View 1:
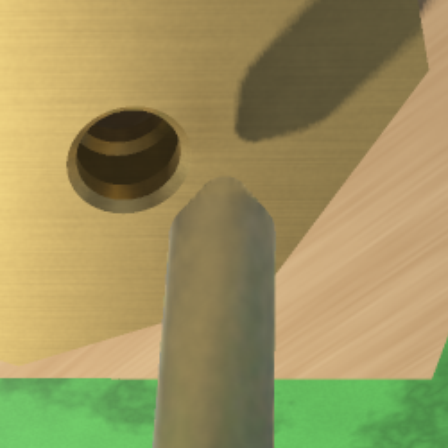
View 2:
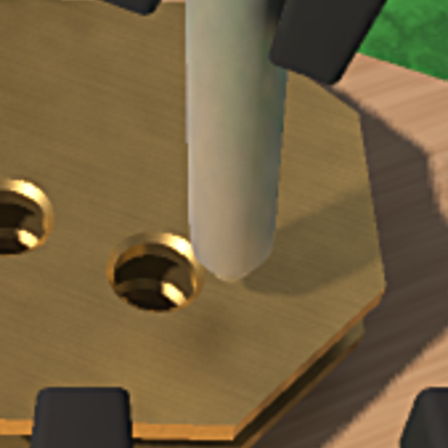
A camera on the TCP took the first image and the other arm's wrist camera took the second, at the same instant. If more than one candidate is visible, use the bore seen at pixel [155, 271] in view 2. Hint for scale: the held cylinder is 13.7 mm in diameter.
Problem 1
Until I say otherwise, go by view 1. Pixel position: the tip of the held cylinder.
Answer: (223, 194)

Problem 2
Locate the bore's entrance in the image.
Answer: (128, 162)

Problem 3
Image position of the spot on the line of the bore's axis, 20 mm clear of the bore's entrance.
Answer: (138, 251)

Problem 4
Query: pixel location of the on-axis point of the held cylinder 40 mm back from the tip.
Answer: (213, 418)

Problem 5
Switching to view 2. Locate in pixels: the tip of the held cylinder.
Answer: (230, 266)

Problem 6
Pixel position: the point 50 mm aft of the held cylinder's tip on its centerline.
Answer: (237, 63)

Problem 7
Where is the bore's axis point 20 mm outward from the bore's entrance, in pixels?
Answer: (170, 200)

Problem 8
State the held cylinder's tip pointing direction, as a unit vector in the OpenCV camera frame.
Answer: [0.13, 0.50, 0.86]

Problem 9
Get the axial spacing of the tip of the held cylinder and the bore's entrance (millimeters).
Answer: 8.2 mm

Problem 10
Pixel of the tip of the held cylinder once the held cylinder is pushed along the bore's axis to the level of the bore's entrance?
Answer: (222, 294)

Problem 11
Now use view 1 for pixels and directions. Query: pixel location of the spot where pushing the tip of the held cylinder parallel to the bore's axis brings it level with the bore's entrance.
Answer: (217, 159)

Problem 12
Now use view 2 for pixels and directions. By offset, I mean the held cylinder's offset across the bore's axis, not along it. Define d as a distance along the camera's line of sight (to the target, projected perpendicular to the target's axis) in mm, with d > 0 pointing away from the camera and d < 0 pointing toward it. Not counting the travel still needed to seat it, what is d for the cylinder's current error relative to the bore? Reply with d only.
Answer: -1.3

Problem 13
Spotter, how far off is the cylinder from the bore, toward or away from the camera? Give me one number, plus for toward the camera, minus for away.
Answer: +1.3 mm

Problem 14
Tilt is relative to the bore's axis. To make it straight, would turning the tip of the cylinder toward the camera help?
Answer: Yes

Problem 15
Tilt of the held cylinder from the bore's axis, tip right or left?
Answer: Right

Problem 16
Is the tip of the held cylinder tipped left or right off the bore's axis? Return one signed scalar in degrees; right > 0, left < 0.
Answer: 8
